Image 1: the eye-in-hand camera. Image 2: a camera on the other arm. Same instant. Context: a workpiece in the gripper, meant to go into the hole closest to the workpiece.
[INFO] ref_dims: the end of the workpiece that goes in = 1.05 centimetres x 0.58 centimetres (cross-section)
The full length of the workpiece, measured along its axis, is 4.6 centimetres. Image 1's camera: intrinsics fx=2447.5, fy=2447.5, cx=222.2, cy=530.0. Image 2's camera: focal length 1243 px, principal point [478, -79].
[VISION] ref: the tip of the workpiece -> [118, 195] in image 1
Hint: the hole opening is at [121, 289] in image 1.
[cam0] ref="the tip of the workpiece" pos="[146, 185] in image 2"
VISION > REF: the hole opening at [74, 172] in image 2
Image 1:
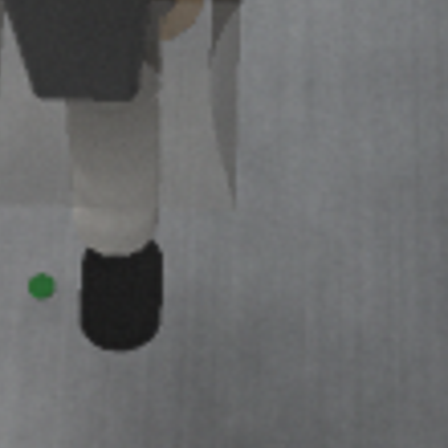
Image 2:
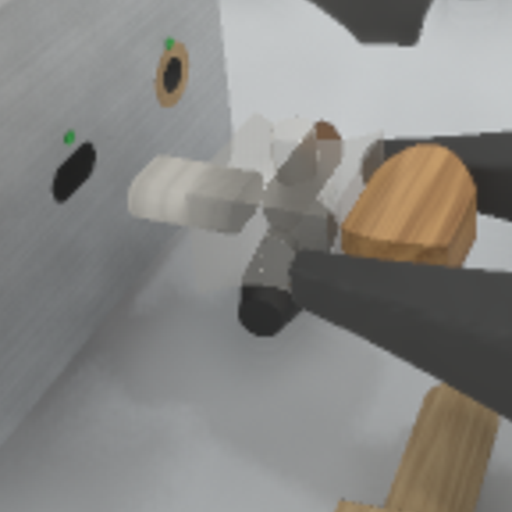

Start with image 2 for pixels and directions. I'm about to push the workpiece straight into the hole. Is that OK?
Yes. It's lined up and straight, so guide it straight in.
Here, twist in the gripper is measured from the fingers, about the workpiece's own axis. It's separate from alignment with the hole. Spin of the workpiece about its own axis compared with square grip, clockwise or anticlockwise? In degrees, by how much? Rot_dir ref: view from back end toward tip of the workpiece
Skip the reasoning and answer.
0.0 degrees
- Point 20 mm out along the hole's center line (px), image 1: [114, 119]
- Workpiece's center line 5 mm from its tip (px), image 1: [116, 151]
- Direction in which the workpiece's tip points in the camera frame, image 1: [-0.01, 0.47, 0.88]
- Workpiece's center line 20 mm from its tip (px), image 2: [276, 208]
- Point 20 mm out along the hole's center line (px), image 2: [200, 194]
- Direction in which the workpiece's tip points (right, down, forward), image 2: [-0.96, -0.10, 0.27]
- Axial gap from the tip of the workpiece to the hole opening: 11.6 mm
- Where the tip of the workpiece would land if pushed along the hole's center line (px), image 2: [74, 172]
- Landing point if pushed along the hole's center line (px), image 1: [122, 289]
